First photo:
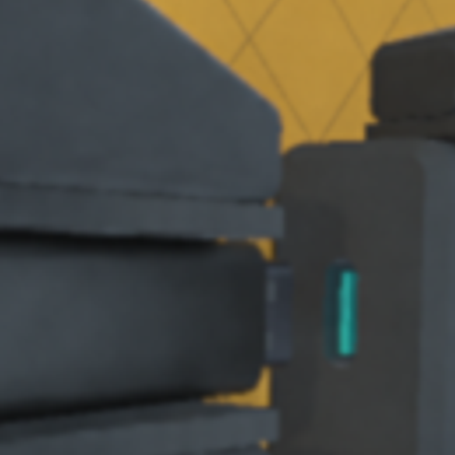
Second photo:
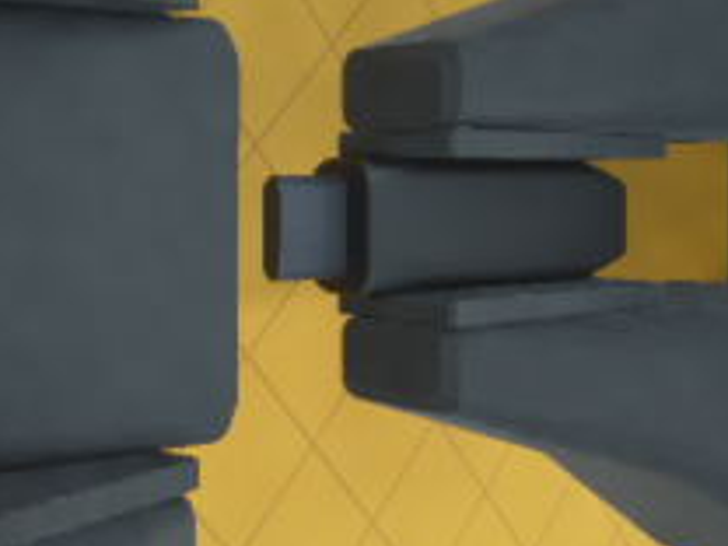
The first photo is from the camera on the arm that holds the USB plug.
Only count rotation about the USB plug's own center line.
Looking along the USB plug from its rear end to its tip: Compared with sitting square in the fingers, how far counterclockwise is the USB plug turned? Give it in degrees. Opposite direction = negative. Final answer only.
0

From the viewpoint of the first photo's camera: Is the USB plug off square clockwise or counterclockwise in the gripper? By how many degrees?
0 degrees

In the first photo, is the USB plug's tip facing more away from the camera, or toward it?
away
